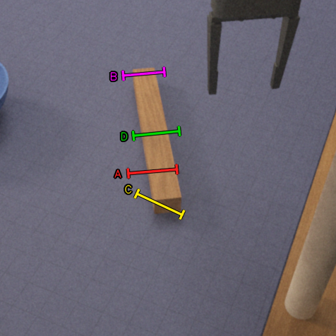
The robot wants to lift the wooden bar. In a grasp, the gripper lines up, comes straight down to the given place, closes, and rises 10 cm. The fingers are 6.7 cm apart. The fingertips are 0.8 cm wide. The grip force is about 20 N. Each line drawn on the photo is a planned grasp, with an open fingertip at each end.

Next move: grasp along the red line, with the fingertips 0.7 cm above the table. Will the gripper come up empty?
No.
